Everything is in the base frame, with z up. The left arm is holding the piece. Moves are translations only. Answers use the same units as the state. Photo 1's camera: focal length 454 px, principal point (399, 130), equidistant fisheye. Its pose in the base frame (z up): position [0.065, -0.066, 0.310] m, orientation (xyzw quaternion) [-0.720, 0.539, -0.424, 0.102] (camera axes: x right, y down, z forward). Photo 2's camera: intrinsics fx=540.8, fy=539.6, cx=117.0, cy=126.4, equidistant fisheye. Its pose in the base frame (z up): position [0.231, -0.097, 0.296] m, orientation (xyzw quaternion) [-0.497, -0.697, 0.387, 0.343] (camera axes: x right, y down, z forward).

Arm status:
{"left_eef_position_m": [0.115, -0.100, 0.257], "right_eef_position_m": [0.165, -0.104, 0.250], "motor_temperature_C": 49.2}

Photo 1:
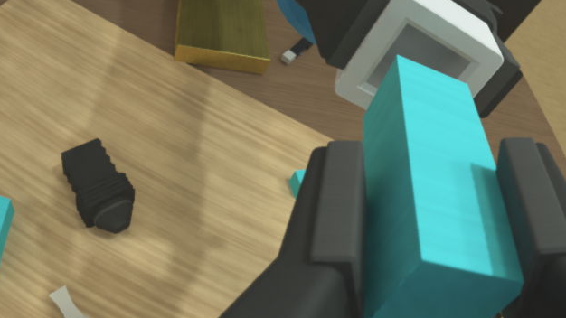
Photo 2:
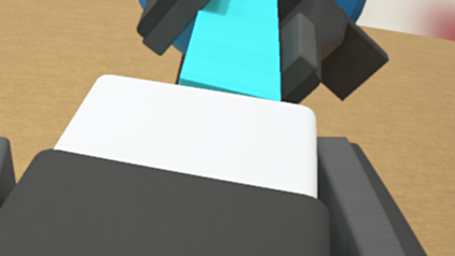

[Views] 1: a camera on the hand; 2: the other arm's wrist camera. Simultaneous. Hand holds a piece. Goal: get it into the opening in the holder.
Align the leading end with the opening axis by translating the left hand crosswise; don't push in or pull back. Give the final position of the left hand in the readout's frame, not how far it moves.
[0.115, -0.102, 0.257]
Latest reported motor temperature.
49.2 C
